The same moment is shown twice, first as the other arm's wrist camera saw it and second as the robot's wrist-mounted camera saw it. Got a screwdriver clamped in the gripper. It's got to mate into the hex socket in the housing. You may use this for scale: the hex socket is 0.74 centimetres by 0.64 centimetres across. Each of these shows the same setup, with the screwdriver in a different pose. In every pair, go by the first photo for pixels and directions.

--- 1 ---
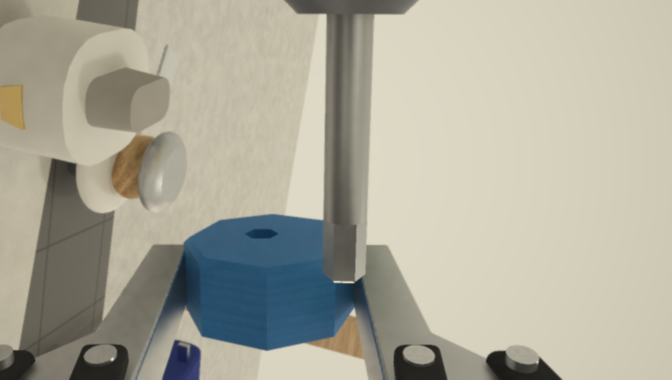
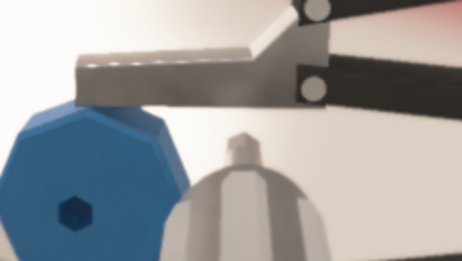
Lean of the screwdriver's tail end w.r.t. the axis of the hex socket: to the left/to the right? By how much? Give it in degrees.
0 degrees
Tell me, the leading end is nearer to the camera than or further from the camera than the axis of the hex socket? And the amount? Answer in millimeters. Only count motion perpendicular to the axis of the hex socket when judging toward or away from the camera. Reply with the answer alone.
nearer, 30.7 mm
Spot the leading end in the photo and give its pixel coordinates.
[343, 275]
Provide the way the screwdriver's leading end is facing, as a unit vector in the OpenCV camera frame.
[0.00, 0.97, 0.24]

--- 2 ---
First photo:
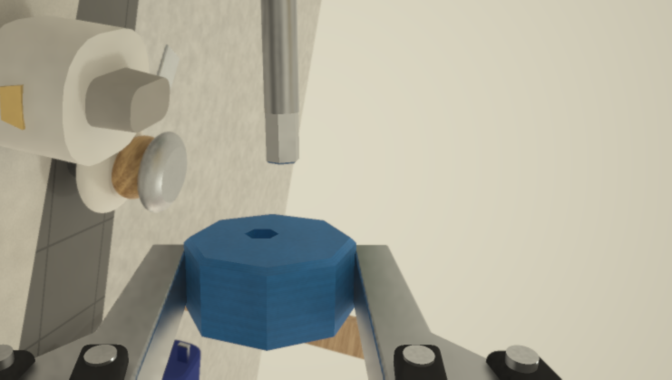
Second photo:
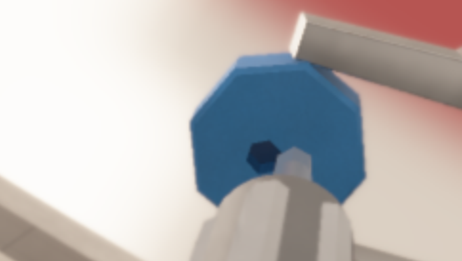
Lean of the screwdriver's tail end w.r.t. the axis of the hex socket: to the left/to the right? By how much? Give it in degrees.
left, 2 degrees
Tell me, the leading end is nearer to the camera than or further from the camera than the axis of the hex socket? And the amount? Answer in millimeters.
nearer, 5.3 mm
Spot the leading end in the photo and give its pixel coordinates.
[283, 161]
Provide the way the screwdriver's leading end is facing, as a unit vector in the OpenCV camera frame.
[0.02, 0.98, 0.19]

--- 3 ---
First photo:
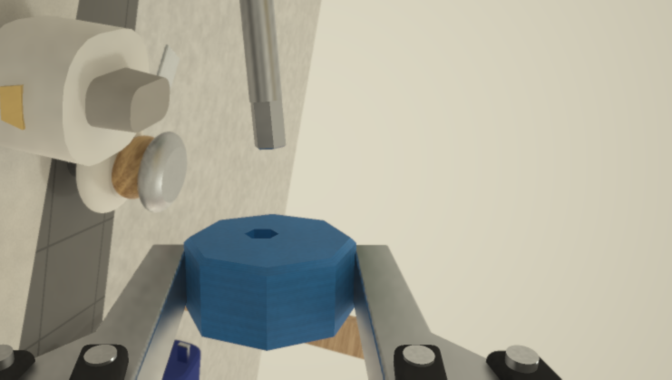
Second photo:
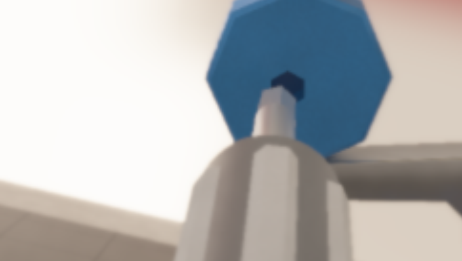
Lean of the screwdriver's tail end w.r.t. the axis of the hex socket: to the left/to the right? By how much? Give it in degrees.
left, 5 degrees
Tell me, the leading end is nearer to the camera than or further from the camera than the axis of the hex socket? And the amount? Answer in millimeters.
further, 1.9 mm
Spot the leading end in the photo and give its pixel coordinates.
[270, 147]
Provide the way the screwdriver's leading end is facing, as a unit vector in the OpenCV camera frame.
[0.08, 0.98, 0.18]

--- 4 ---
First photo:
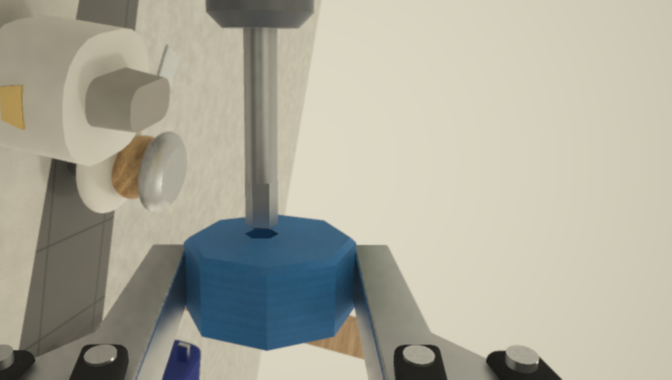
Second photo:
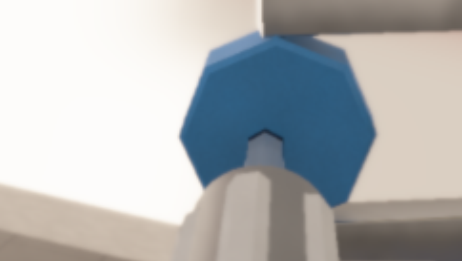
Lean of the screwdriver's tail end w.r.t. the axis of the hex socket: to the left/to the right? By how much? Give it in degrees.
0 degrees
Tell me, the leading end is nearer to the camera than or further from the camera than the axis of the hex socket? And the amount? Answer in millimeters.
0.0 mm
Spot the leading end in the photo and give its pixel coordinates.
[261, 225]
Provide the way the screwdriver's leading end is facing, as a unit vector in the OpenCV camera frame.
[-0.01, 0.98, 0.20]

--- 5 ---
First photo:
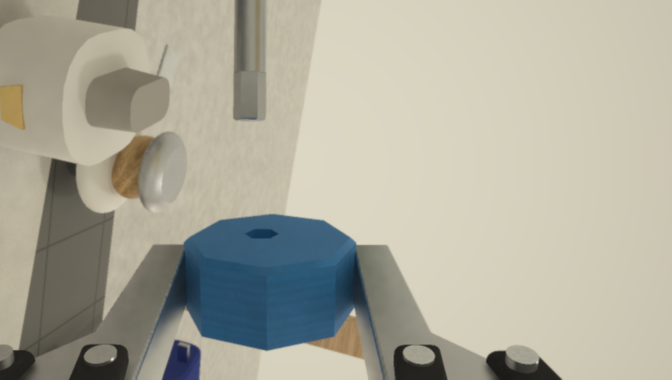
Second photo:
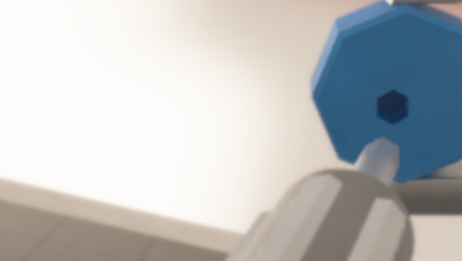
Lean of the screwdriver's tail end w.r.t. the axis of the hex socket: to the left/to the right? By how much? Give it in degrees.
right, 1 degree
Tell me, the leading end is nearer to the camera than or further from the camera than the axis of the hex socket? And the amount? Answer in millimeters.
further, 4.0 mm
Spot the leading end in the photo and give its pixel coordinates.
[249, 120]
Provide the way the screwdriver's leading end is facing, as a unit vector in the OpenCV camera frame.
[-0.01, 1.00, -0.01]

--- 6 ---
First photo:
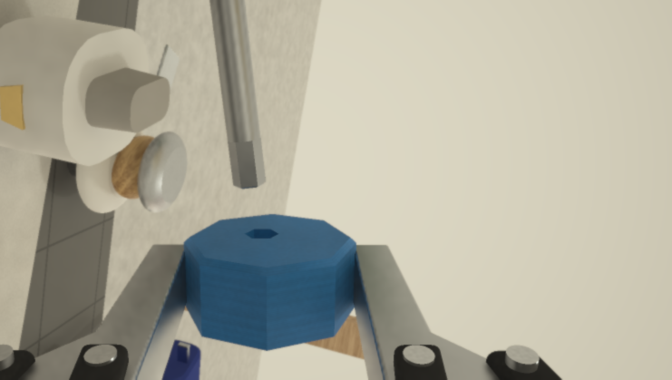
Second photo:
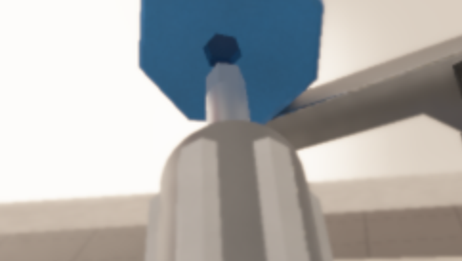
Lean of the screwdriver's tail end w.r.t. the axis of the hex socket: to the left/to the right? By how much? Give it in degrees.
left, 6 degrees
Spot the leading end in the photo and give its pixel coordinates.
[249, 185]
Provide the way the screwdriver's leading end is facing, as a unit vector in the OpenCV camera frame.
[0.10, 0.97, 0.22]
